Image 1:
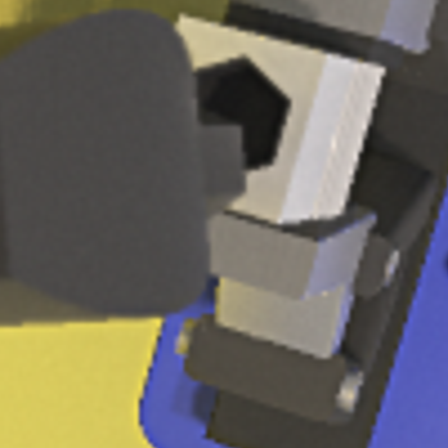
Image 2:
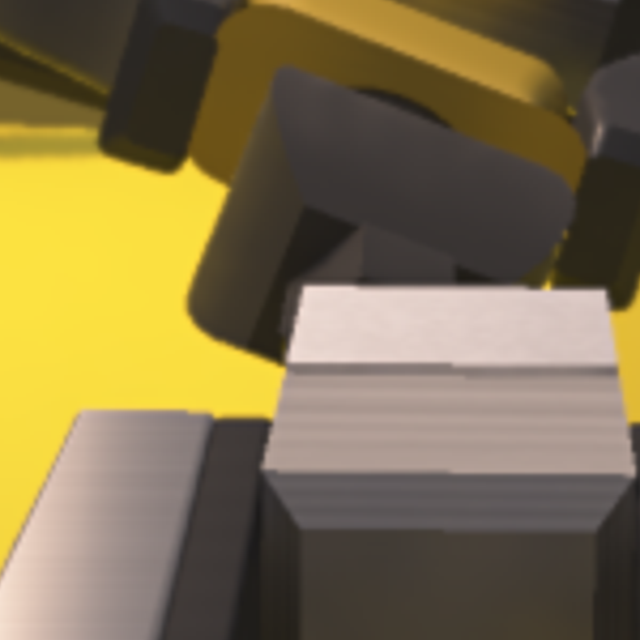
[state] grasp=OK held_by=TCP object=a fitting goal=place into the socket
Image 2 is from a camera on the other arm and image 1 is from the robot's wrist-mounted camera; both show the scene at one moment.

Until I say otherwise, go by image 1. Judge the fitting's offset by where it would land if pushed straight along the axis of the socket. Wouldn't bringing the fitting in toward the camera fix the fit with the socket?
Yes

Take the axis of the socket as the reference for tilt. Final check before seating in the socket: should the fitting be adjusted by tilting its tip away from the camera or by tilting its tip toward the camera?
It should be adjusted by tilting its tip 2° away from the camera.

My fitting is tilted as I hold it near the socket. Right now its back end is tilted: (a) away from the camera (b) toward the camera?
a

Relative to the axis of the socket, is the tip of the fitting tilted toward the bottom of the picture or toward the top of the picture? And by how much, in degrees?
1 degree up

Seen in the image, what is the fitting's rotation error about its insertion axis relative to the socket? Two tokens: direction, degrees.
anticlockwise 21

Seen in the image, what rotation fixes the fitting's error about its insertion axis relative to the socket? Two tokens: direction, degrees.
clockwise 21

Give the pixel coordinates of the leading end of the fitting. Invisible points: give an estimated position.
[190, 164]

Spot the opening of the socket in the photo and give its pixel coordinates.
[228, 118]

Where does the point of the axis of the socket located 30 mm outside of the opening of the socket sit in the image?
[98, 108]

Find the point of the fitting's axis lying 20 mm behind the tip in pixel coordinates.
[88, 170]

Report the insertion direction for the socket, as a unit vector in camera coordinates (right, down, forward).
[0.43, -0.01, 0.90]

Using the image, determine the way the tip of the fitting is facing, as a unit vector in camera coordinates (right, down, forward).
[0.47, -0.03, 0.88]

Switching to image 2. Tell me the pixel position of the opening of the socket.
[453, 419]

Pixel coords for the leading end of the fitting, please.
[375, 372]

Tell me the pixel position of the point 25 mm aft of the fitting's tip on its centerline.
[380, 244]

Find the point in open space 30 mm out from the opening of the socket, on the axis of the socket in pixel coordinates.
[458, 235]

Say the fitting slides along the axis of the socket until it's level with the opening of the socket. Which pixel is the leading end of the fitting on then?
[369, 419]

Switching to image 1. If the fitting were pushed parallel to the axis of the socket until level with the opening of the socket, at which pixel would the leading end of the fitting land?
[214, 164]

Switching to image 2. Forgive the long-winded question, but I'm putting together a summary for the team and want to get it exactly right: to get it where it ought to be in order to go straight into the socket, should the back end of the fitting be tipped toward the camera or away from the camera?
Toward
